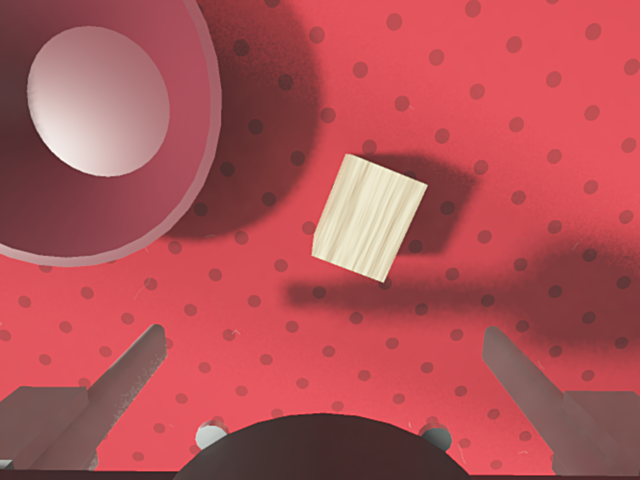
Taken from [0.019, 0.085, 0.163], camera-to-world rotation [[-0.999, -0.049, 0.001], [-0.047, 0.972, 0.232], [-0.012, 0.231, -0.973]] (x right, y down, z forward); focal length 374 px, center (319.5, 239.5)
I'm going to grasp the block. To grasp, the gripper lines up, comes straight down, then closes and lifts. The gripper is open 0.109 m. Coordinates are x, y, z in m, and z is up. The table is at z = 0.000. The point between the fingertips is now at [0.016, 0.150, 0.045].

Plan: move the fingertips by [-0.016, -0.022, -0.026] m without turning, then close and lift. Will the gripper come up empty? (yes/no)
yes

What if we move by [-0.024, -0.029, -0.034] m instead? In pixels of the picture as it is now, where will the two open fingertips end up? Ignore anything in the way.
[254, 241] and [516, 242]

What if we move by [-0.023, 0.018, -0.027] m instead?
[248, 350] and [502, 352]

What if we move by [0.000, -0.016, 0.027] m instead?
[124, 337] and [531, 340]
